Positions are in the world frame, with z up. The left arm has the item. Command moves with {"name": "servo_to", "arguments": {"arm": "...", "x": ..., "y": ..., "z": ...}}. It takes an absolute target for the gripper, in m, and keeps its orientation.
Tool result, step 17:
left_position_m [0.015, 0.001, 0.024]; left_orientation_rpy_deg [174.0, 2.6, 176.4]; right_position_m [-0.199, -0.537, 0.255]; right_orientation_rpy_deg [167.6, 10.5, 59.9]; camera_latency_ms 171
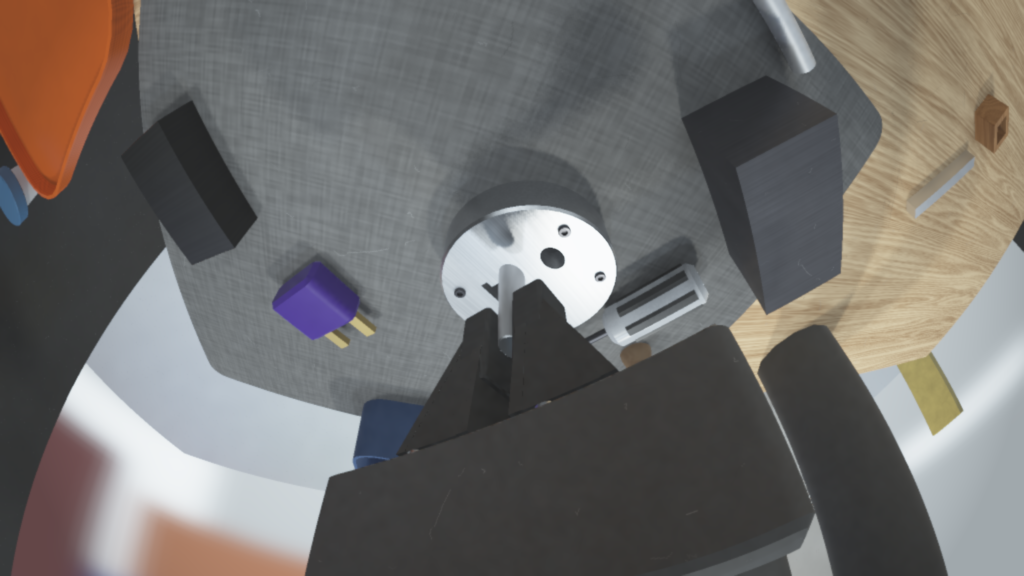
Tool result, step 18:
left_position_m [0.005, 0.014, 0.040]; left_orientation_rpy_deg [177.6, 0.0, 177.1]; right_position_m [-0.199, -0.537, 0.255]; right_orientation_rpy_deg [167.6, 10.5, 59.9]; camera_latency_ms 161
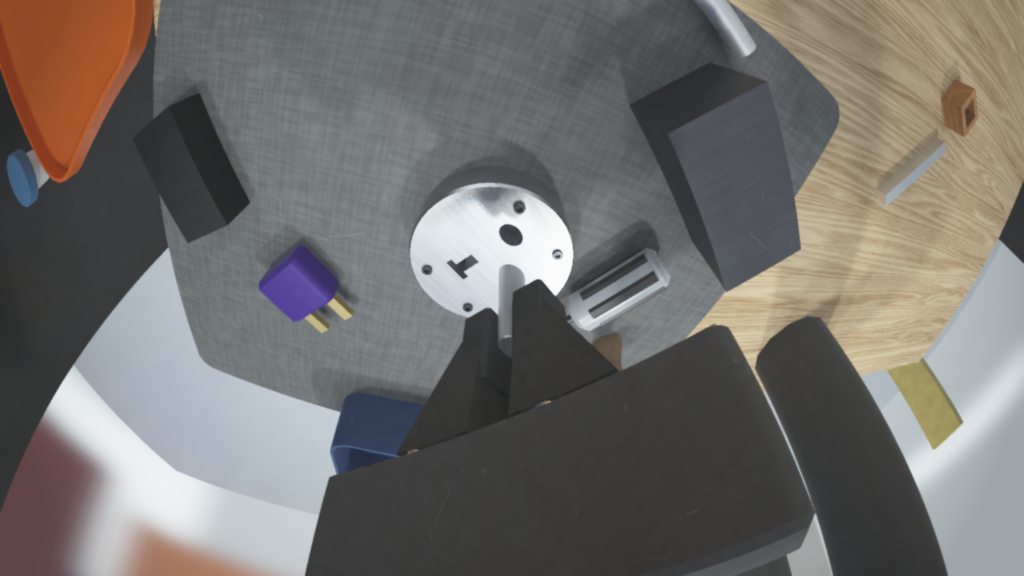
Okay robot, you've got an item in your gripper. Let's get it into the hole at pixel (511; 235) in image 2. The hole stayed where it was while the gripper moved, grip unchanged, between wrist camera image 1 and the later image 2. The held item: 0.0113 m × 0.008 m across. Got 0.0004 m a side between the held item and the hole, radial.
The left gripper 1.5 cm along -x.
{"name": "servo_to", "arguments": {"arm": "left", "x": -0.010, "y": 0.014, "z": 0.040}}

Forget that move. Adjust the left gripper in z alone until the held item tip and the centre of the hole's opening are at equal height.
{"name": "servo_to", "arguments": {"arm": "left", "x": 0.005, "y": 0.014, "z": 0.013}}
